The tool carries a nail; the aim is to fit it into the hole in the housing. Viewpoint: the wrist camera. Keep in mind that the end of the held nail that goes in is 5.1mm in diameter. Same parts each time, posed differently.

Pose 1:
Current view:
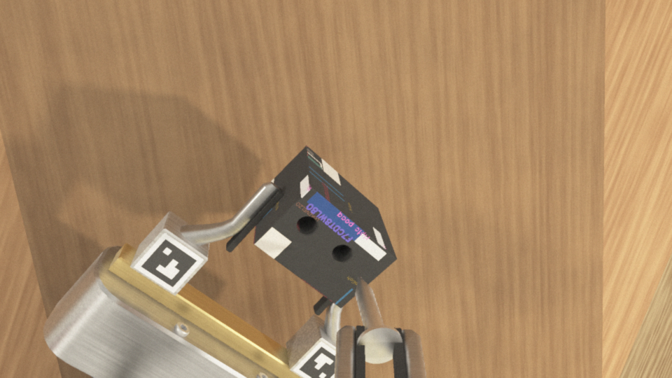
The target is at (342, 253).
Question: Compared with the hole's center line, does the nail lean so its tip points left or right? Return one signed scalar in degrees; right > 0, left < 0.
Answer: -2

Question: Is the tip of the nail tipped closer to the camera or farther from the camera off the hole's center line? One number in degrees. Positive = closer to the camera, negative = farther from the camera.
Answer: 1

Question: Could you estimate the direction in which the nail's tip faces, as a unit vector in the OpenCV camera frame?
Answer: [-0.13, -0.42, 0.90]

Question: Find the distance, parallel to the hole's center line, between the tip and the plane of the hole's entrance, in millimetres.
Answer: 13.1 mm

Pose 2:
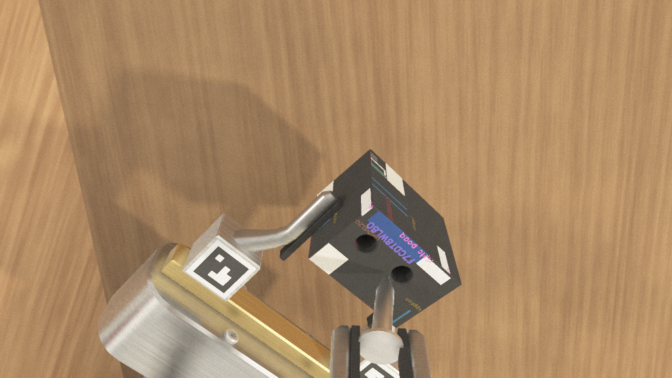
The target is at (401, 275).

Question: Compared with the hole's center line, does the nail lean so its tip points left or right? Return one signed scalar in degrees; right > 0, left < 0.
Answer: 6

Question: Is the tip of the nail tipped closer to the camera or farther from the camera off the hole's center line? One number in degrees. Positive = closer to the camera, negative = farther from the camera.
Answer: -2

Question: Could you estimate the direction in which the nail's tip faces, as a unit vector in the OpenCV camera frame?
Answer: [0.14, -0.48, 0.87]

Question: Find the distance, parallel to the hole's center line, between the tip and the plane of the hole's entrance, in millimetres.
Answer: 0.7 mm

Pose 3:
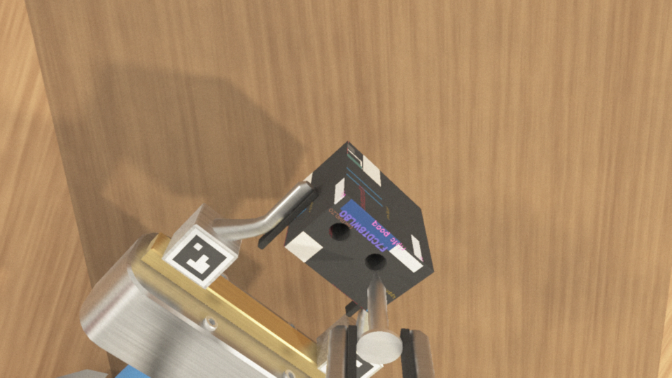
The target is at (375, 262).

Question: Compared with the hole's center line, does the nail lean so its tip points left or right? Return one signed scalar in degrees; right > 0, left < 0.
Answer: 0

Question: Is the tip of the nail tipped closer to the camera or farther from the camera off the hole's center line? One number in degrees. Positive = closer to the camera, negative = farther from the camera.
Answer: 0

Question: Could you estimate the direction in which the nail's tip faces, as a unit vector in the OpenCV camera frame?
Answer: [0.04, -0.49, 0.87]

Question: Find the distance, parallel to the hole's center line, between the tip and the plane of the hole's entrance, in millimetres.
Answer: 4.7 mm

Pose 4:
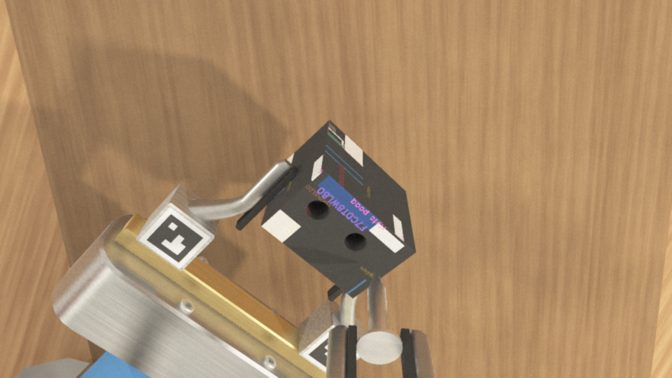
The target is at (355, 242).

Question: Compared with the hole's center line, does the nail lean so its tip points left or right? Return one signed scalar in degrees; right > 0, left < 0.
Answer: 0

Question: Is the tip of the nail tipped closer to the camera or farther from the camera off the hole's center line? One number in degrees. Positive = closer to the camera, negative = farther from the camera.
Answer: 0

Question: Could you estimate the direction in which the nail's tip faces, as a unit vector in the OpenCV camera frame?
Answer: [0.04, -0.49, 0.87]

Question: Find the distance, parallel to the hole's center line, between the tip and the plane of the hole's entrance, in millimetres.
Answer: 3.9 mm

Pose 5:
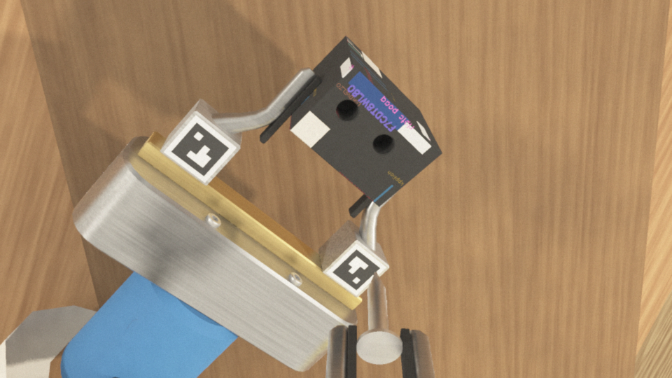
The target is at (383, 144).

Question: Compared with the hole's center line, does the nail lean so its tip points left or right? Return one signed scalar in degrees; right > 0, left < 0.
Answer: 4

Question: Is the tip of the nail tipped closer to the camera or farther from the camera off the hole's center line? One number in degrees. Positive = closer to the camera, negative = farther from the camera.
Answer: -1

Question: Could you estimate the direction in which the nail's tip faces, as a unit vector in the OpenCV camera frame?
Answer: [0.04, -0.49, 0.87]

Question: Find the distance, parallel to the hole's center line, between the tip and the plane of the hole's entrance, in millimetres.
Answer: 19.7 mm

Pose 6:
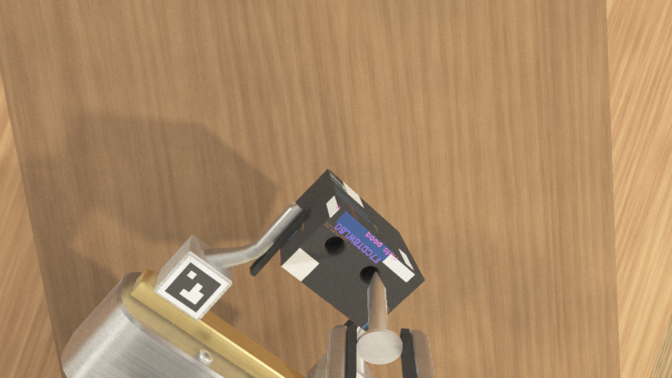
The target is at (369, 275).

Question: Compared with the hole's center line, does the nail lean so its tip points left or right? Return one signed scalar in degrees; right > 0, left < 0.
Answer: 11

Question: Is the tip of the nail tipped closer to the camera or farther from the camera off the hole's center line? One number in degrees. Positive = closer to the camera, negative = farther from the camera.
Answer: 6

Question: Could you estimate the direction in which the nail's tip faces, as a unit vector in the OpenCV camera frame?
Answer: [0.04, -0.49, 0.87]

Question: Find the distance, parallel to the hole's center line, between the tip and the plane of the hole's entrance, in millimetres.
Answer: 8.1 mm

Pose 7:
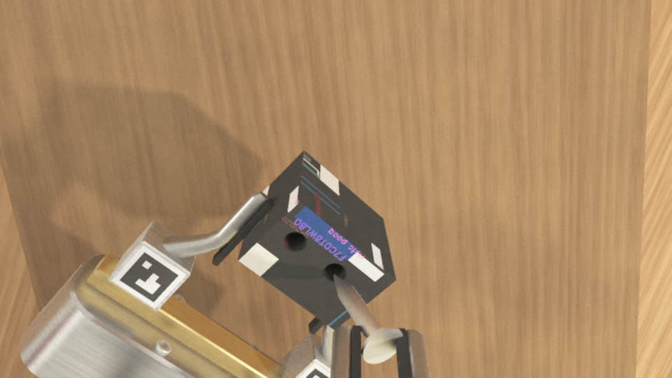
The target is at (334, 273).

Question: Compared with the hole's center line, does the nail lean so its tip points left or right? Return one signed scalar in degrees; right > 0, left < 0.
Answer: -24

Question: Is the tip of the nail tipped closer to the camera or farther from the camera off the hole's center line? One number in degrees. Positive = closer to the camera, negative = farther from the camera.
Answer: 6

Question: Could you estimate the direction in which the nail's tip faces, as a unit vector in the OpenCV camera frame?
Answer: [-0.42, -0.47, 0.77]

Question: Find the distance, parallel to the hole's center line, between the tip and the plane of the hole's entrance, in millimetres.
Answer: 0.3 mm

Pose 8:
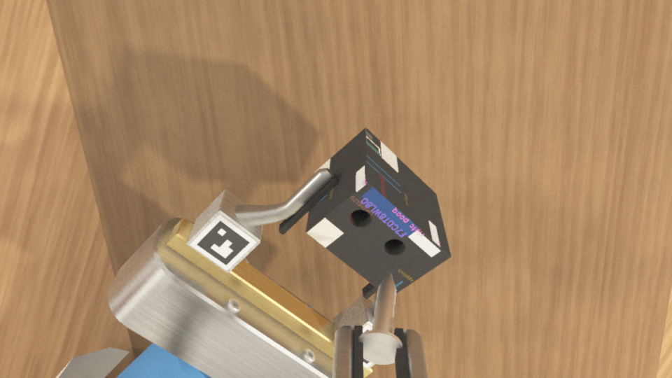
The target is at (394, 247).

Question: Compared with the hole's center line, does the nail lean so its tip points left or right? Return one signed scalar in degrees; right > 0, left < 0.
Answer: 8

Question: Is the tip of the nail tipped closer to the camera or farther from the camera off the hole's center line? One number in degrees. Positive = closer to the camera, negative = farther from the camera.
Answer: -1

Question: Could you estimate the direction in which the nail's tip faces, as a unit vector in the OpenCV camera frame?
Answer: [0.18, -0.52, 0.84]

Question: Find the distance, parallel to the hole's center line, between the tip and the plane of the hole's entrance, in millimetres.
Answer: 11.2 mm
